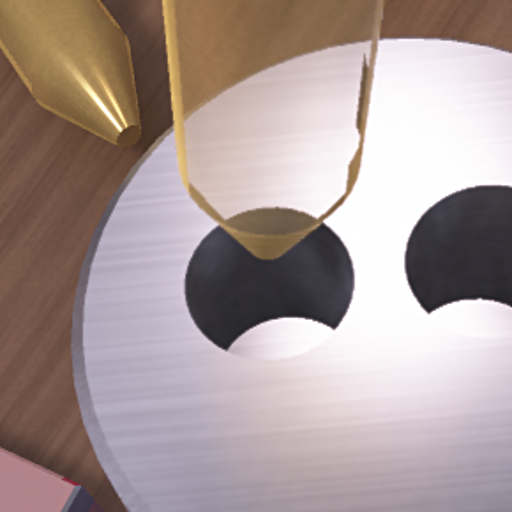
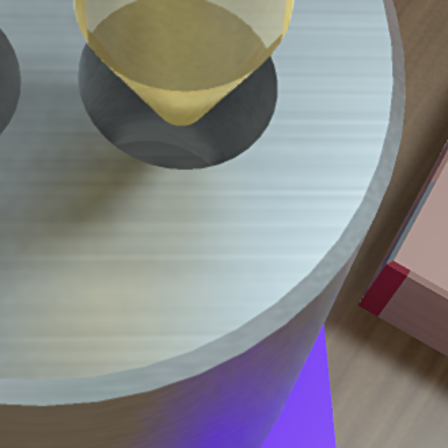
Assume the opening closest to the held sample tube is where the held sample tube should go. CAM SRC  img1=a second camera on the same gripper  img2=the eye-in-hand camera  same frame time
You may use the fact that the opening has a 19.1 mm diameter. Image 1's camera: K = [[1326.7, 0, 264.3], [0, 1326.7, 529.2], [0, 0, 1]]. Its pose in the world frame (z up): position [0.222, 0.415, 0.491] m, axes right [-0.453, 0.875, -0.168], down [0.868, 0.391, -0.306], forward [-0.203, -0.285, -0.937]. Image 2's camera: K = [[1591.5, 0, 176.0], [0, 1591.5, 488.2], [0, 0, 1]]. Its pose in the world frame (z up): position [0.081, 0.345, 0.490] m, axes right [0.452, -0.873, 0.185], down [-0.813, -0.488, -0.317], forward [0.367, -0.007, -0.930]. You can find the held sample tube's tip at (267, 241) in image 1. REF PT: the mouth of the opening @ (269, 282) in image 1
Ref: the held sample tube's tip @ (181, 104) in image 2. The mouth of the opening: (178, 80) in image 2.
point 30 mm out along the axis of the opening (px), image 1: (239, 117)
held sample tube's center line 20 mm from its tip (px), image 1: (270, 132)
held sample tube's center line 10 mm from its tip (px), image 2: (182, 41)
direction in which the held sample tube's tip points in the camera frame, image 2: [-0.01, 0.32, 0.95]
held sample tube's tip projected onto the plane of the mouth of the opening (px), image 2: (178, 116)
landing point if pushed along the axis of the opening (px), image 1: (269, 251)
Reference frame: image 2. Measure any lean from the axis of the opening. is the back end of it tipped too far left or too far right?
left
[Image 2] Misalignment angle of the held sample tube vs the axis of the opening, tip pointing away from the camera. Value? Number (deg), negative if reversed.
1
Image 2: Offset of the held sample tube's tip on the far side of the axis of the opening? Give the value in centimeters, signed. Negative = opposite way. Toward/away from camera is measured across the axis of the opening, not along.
-0.38
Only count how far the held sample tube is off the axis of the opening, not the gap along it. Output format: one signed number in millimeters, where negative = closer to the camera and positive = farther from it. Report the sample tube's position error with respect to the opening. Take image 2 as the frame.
-3.8
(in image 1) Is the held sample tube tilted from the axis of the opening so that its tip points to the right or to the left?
left
